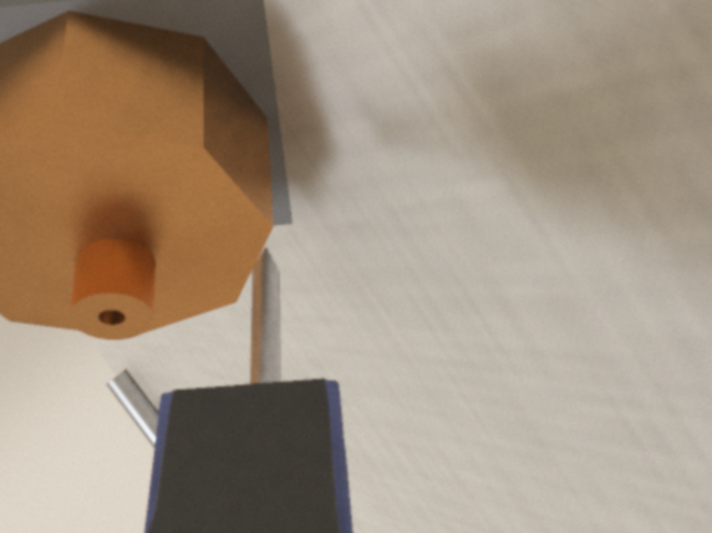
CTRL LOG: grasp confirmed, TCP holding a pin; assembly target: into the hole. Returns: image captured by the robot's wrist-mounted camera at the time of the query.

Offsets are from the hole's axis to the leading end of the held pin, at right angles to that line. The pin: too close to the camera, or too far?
Too close
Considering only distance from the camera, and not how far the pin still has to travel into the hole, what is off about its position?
It is too close to the camera
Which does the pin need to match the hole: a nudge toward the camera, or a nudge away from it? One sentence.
It needs a nudge away from the camera.
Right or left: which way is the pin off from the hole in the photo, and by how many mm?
Right, 27.0 mm
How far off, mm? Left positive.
-27.0 mm
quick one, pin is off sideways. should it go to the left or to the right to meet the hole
to the left
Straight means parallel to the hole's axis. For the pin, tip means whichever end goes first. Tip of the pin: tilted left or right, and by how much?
Right by 3°
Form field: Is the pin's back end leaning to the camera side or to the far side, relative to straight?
The back end leans 18° to the camera side.
